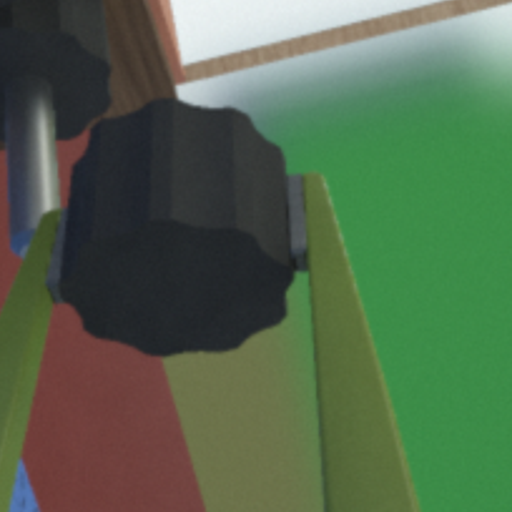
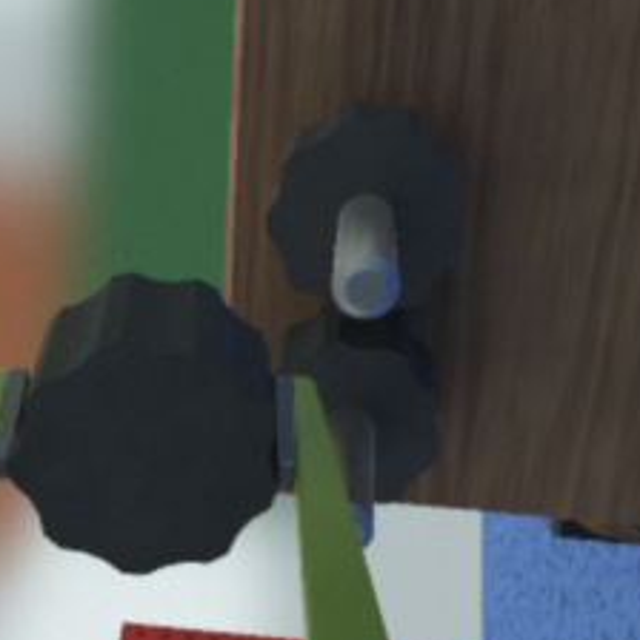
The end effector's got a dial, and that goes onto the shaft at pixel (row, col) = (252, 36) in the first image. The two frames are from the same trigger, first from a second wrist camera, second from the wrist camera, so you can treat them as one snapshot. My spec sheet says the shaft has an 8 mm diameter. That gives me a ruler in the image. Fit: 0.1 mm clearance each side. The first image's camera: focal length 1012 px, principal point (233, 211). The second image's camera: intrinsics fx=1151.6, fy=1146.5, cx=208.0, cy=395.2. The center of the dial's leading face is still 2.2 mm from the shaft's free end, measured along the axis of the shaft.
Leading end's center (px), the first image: (179, 174)
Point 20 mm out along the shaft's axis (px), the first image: (43, 368)
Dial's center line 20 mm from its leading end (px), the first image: (178, 291)
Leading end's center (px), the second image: (154, 380)
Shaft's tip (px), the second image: (365, 290)
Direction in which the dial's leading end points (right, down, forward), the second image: [0.01, -0.46, 0.89]
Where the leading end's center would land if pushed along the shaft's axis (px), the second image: (157, 374)
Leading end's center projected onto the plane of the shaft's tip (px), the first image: (177, 161)

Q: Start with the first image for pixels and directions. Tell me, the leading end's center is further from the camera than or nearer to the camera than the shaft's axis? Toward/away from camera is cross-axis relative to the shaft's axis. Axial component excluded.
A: Nearer

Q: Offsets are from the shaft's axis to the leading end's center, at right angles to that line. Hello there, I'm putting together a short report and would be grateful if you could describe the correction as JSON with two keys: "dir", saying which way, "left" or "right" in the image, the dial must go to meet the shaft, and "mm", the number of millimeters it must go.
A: {"dir": "left", "mm": 22}

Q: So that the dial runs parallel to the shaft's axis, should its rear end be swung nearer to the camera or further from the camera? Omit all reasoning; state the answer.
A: Further

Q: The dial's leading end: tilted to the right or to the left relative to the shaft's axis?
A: Right

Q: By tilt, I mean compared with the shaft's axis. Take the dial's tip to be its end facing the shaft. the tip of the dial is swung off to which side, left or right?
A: right
